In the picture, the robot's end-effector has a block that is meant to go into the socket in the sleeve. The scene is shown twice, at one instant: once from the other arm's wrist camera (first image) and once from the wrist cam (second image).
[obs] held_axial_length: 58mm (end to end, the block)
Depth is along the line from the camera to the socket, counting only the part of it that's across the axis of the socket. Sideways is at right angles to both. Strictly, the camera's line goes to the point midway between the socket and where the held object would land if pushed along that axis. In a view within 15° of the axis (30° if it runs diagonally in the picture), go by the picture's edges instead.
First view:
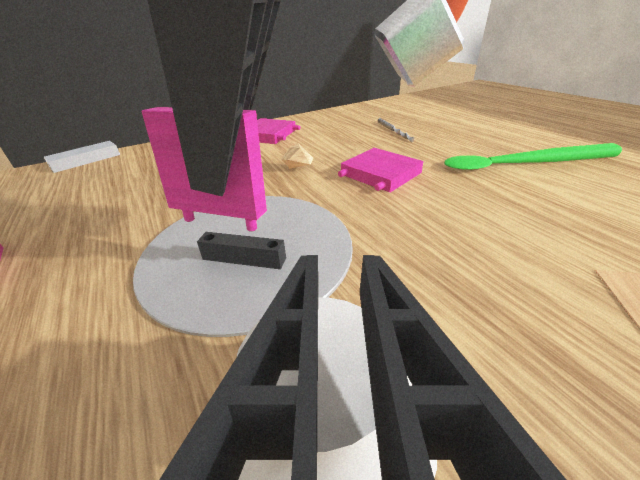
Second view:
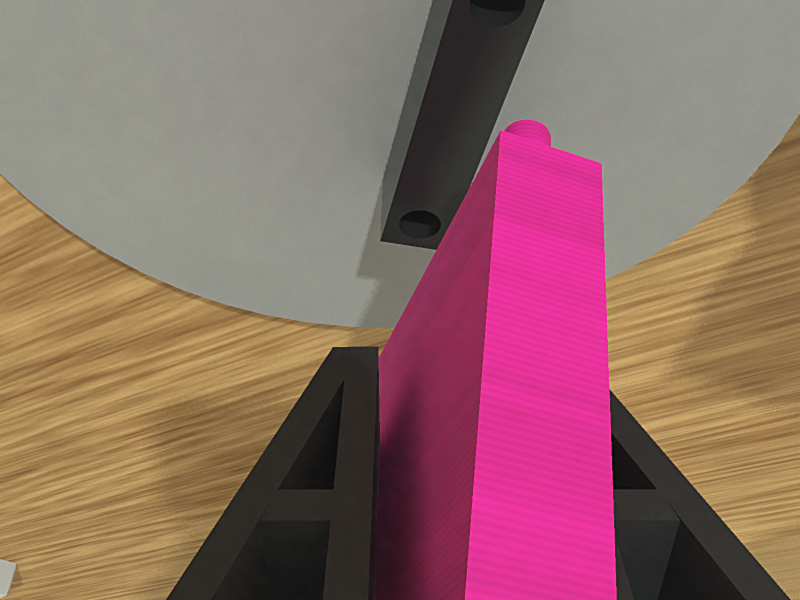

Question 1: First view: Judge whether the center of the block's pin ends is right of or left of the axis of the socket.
Left

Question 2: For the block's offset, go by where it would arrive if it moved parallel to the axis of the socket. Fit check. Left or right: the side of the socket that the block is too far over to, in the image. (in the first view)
Left

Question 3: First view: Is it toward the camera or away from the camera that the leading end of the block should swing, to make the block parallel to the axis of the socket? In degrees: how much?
Away, 5 deg

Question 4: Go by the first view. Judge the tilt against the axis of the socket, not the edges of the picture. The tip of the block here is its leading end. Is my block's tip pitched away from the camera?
No.

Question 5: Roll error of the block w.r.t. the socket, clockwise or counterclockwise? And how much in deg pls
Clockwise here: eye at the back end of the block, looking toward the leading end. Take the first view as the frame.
Clockwise, 5 deg

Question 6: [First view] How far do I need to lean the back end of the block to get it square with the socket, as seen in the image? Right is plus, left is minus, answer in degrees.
-3°

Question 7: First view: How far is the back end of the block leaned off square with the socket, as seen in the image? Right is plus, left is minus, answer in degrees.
3°

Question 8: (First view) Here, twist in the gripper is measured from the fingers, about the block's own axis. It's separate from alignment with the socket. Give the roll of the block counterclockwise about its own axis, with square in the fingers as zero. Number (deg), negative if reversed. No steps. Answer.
-17
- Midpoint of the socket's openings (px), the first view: [240, 240]
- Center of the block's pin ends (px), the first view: [220, 224]
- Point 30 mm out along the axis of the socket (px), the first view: [228, 193]
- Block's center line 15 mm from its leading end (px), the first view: [214, 198]
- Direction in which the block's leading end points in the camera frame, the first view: [0.01, 0.86, 0.50]
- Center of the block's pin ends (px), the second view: [466, 240]
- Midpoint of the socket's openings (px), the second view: [453, 129]
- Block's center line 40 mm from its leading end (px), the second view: [436, 532]
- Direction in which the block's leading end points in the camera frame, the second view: [0.12, -0.78, 0.61]
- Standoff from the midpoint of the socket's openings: 12.3 mm
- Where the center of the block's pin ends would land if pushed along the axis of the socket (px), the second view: [463, 173]
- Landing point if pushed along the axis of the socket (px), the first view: [225, 243]
